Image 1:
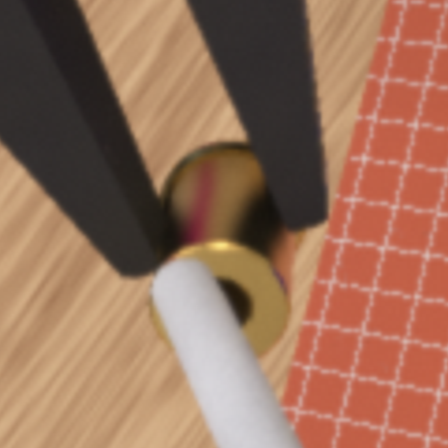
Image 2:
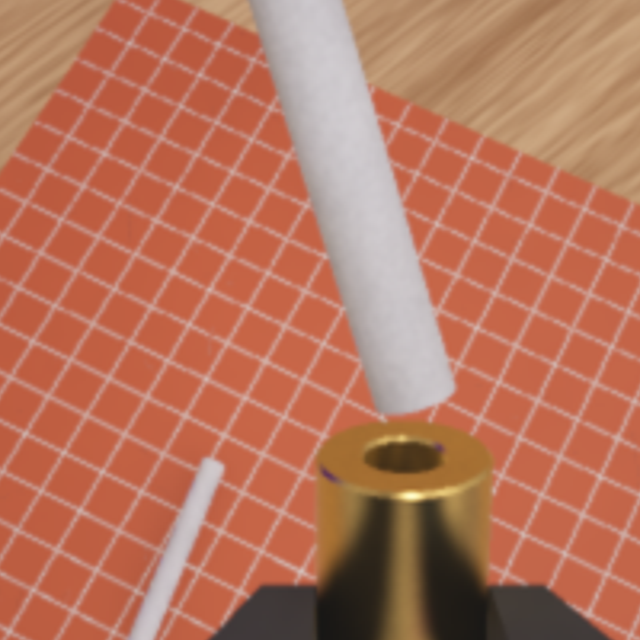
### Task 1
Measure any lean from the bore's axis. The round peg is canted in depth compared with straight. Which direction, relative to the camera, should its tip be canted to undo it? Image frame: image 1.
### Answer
Toward the camera
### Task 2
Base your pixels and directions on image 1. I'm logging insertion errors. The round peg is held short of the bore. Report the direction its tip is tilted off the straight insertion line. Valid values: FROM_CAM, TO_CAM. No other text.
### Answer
FROM_CAM
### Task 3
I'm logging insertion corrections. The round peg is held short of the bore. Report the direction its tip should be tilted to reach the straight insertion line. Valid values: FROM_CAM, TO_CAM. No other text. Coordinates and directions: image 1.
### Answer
TO_CAM
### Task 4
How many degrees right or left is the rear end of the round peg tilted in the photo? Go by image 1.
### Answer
18° right.
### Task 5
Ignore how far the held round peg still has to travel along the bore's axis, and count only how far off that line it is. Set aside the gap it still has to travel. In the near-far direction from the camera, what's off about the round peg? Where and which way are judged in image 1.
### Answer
It's too near the camera.
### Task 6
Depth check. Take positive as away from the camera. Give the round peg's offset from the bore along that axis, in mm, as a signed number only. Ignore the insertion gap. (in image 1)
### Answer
-6.5
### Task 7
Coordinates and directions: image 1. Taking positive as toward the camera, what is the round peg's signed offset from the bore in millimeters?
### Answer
+6.5 mm
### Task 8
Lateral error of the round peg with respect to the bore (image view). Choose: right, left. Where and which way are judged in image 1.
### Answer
Left
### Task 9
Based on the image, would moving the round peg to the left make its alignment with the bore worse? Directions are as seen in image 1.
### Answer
Yes
